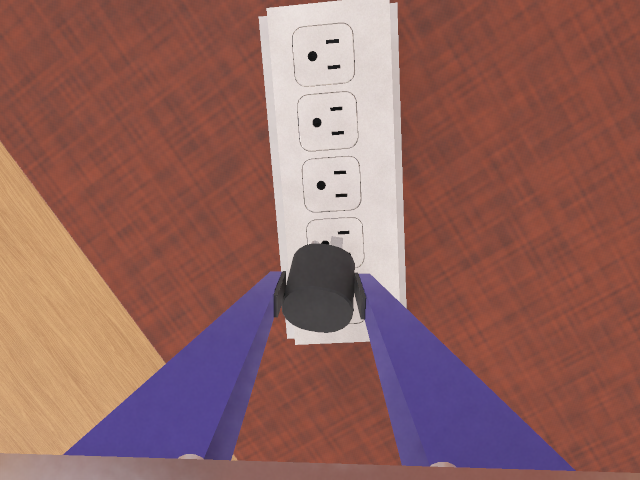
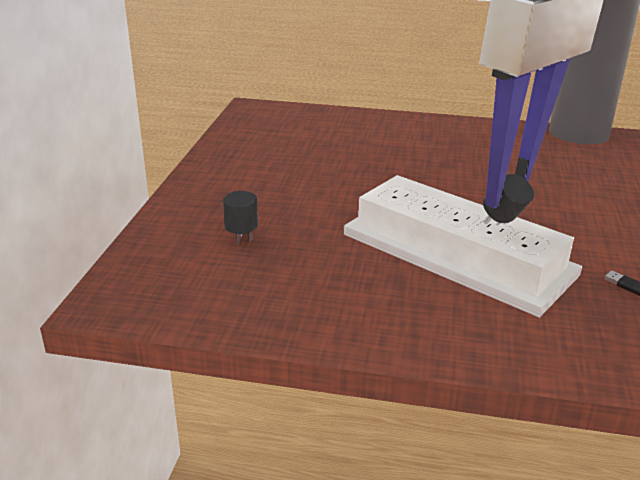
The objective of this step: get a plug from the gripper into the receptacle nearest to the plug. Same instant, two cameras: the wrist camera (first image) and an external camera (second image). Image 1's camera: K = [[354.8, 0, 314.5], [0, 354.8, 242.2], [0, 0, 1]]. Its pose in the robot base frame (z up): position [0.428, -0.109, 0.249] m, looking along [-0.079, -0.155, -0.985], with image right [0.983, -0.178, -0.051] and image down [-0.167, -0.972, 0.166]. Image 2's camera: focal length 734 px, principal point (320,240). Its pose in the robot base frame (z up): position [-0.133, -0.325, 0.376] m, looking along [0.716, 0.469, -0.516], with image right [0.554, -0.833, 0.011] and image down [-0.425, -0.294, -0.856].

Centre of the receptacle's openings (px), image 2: (492,230)
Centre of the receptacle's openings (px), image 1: (335,244)
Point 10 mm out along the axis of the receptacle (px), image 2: (494,220)
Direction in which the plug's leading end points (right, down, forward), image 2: [-0.31, 0.55, 0.78]

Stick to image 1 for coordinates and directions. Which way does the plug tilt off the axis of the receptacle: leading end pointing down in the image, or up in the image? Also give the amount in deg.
Up, 29°

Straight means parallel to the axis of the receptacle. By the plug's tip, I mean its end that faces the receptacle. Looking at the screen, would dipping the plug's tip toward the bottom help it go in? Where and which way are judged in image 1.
Yes
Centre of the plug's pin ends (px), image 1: (326,245)

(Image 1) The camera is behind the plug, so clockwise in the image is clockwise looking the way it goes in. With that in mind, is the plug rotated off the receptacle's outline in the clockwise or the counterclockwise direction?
It's rotated off in the clockwise direction.

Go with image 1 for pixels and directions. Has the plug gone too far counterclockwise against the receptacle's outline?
No

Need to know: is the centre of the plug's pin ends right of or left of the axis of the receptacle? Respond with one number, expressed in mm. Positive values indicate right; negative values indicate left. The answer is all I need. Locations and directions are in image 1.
-5.1
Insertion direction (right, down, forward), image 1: [0.05, -0.17, 0.98]
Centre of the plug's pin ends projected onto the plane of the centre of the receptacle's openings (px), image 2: (488,231)

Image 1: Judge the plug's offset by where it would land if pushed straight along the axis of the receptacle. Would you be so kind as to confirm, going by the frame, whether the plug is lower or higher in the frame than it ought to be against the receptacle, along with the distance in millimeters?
Higher, 1.3 mm
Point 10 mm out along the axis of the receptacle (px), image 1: (335,247)
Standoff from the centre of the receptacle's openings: 11.3 mm
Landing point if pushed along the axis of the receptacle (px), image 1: (326,241)
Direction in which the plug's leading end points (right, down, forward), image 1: [0.11, -0.62, 0.78]
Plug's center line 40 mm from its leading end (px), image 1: (318,299)
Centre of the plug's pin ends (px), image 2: (489,220)
